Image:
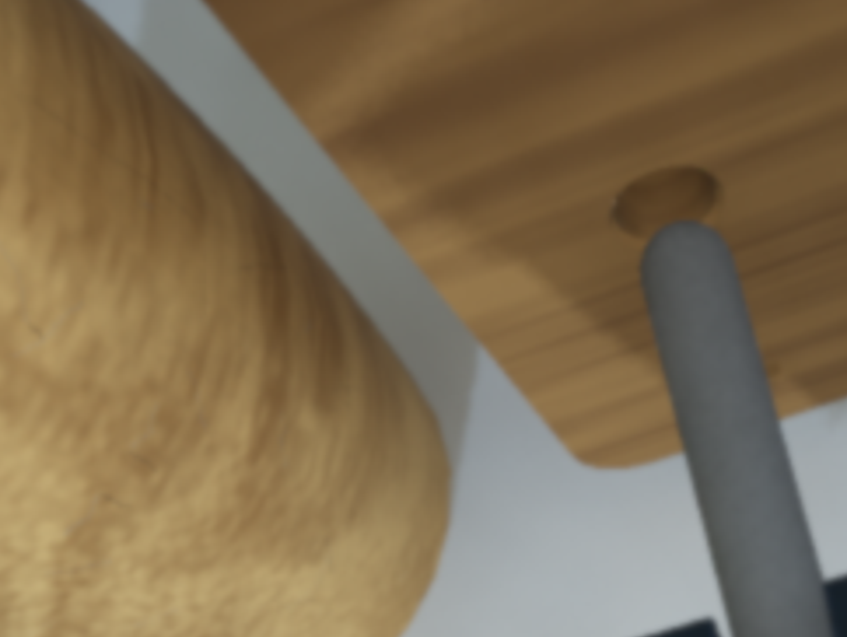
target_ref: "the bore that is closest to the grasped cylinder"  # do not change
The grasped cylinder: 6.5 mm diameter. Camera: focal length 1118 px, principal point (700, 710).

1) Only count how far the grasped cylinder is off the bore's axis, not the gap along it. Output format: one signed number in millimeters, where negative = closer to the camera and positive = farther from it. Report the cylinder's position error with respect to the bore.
2.4

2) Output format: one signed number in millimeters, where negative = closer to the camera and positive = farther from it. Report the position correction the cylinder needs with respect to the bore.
-2.4
